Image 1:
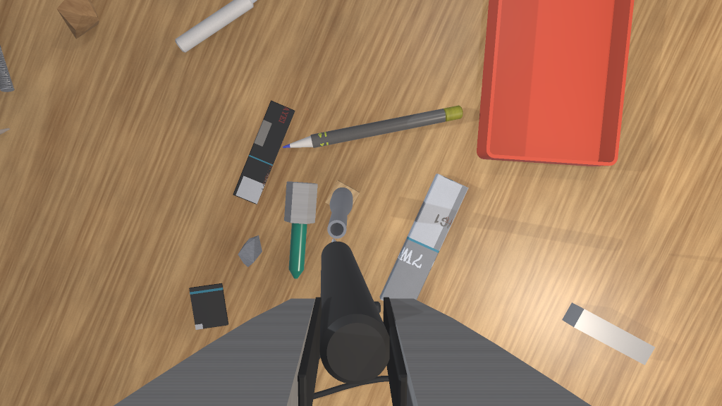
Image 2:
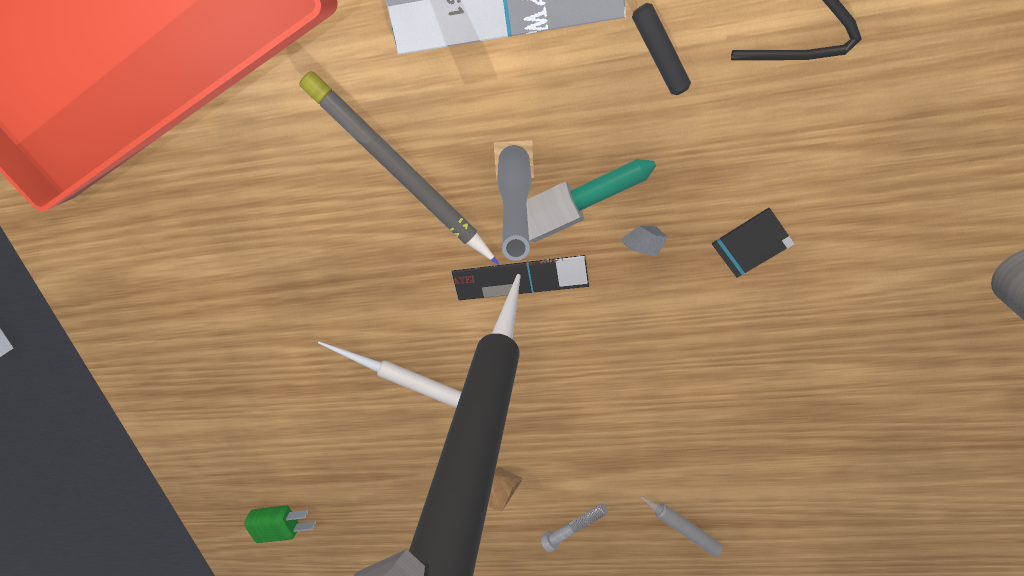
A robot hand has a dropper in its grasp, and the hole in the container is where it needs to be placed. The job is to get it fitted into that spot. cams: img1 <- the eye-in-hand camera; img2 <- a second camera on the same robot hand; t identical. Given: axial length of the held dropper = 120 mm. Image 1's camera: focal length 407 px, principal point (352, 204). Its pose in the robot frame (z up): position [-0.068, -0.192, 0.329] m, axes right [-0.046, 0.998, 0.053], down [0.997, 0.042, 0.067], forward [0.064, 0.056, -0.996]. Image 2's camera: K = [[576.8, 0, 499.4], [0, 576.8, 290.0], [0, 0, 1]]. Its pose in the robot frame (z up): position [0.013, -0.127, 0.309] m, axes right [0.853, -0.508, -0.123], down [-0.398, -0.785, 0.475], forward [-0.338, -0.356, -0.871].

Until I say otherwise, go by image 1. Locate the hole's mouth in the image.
(336, 229)
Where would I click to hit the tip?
(333, 240)
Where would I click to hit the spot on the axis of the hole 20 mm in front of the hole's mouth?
(335, 239)
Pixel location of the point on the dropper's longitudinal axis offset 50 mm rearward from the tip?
(337, 261)
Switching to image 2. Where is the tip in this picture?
(518, 275)
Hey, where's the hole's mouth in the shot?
(515, 248)
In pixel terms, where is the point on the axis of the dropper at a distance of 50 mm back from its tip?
(492, 372)
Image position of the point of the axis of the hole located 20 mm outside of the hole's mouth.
(516, 274)
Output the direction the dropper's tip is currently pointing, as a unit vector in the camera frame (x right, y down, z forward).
[0.15, -0.47, 0.87]
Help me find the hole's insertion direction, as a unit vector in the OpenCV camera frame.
[0.02, -0.47, 0.88]
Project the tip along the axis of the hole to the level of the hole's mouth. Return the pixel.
(517, 249)
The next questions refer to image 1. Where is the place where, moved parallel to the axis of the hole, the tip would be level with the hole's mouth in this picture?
(335, 230)
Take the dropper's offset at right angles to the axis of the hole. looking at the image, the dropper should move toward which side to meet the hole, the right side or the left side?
the right side
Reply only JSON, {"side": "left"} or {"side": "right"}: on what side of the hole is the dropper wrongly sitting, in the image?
{"side": "left"}
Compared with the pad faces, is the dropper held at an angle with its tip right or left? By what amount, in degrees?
Left, 4°
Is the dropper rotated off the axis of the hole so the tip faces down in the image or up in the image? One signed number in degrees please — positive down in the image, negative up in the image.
6
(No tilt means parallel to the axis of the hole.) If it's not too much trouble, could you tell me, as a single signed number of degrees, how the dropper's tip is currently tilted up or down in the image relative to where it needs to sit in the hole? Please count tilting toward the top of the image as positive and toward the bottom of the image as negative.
-6°
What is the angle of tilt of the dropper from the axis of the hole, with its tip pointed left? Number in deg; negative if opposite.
4
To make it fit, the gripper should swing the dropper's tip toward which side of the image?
Right
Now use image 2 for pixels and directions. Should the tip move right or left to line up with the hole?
Left
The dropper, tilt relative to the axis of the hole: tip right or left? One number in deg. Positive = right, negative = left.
8
